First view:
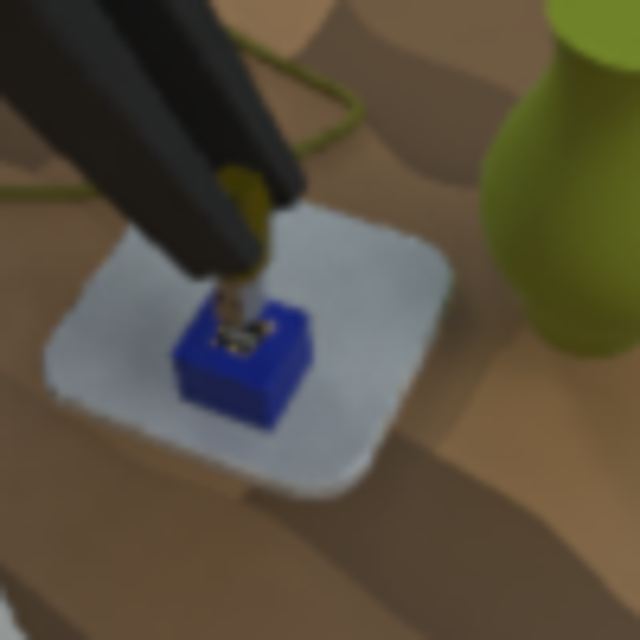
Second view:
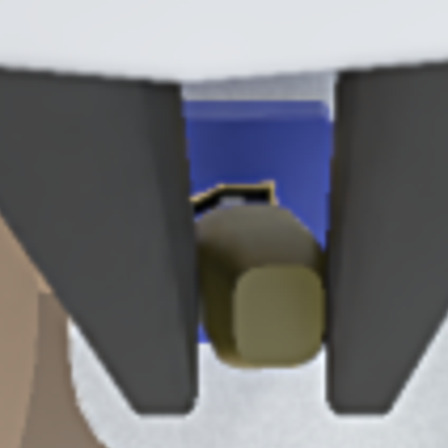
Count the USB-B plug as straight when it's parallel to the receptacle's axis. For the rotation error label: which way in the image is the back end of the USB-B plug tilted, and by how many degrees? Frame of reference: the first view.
Right, 5°
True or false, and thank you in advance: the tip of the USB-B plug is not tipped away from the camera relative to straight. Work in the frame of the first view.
True
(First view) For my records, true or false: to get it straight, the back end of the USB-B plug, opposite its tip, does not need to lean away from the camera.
True
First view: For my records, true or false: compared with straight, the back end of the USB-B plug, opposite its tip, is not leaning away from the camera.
False
